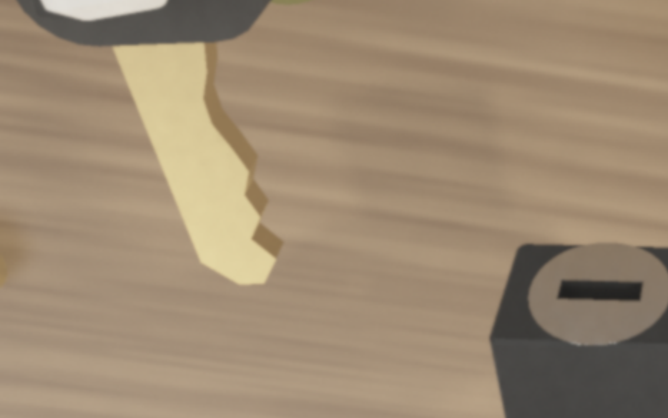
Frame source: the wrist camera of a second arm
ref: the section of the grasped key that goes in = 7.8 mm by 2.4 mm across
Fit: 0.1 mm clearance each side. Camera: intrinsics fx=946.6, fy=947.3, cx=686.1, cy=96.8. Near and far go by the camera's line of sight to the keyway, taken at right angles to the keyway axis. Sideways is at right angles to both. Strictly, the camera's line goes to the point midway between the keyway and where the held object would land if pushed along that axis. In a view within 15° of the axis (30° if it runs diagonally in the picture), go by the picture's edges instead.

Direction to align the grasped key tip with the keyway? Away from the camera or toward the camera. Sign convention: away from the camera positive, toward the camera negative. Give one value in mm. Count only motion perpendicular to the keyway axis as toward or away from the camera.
-13.0

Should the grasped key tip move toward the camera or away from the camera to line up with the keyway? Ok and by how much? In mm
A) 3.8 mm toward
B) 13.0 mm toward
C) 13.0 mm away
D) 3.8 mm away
B

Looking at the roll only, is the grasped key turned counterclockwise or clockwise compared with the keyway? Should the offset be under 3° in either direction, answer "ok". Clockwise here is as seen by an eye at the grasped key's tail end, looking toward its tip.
counterclockwise

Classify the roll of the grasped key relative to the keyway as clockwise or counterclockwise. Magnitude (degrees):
counterclockwise, 5°

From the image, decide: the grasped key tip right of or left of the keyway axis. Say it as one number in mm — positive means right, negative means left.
-30.7

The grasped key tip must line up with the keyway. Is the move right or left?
right

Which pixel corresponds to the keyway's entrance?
(600, 290)

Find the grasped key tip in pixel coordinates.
(256, 274)

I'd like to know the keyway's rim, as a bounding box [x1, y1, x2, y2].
[556, 279, 643, 301]

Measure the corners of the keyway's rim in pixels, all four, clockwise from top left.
(561, 279), (643, 281), (640, 301), (556, 299)

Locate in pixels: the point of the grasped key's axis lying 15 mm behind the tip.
(209, 149)

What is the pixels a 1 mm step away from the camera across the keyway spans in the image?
7.4

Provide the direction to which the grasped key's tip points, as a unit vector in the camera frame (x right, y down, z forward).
[0.03, 0.84, 0.54]

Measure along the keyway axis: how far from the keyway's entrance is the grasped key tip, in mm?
2.3 mm

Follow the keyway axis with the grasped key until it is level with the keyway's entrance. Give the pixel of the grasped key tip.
(262, 292)
